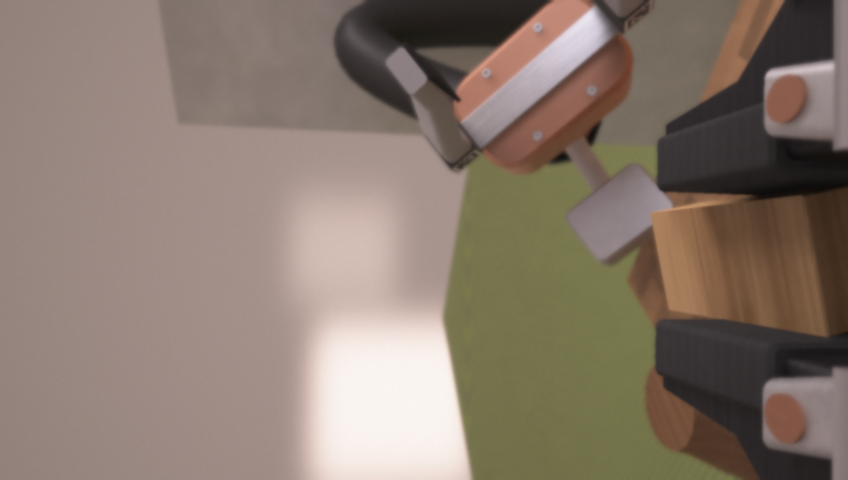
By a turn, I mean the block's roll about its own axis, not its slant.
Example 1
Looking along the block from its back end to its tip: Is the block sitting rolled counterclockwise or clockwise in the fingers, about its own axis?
Counterclockwise
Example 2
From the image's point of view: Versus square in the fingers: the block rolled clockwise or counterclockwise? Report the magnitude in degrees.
Counterclockwise, 12°
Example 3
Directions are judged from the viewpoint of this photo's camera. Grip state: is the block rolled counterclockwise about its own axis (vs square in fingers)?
Yes
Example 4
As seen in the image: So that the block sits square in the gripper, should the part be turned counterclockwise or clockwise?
Clockwise
